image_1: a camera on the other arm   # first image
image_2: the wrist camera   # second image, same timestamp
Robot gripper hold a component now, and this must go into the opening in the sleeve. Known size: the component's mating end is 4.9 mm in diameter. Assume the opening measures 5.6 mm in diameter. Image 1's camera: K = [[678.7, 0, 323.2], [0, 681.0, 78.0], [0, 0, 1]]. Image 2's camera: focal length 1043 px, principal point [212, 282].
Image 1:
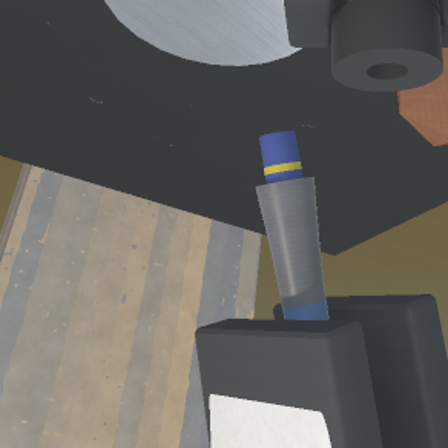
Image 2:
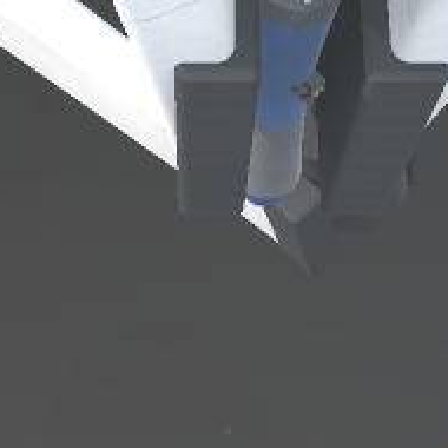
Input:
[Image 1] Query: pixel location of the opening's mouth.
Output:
[387, 71]

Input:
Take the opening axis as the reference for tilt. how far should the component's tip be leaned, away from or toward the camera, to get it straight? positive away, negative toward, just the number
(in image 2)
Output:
-7°

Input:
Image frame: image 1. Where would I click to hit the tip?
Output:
[277, 134]

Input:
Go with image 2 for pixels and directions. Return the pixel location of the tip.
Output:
[262, 188]

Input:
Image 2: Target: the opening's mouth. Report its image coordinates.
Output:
[333, 108]

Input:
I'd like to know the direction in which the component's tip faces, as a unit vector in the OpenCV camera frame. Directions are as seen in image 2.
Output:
[-0.02, 0.29, 0.96]

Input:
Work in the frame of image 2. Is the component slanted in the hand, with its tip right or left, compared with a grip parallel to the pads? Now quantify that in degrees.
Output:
0°

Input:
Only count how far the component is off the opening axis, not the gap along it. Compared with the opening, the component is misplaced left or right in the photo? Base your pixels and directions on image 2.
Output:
Left

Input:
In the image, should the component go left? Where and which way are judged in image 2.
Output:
No

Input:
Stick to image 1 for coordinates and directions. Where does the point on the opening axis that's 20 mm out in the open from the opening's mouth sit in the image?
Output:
[393, 225]

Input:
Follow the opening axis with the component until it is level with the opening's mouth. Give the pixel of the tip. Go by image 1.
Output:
[278, 85]

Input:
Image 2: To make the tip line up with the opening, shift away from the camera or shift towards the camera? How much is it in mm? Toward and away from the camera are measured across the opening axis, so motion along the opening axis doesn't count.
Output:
10 mm away

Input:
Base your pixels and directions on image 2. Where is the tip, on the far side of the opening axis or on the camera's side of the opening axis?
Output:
Camera's side

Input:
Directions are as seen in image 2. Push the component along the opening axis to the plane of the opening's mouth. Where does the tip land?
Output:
[274, 211]

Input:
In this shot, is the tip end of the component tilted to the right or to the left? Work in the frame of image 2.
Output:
It's tilted to the left.

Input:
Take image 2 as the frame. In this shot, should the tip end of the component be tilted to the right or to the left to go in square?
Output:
It should be tilted to the right.

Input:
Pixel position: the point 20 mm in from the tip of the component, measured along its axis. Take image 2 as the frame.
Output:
[275, 111]

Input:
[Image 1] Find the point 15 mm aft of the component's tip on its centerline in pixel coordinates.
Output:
[295, 247]

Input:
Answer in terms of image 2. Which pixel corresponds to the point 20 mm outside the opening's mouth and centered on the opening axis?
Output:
[307, 20]

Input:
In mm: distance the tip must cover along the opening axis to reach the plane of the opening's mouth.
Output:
7 mm

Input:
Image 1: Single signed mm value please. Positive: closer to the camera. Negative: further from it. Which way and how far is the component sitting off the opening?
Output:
-5

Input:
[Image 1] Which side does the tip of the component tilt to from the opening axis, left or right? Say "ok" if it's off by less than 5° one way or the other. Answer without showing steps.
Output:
Left

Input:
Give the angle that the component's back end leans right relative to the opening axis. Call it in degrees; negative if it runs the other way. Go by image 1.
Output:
10
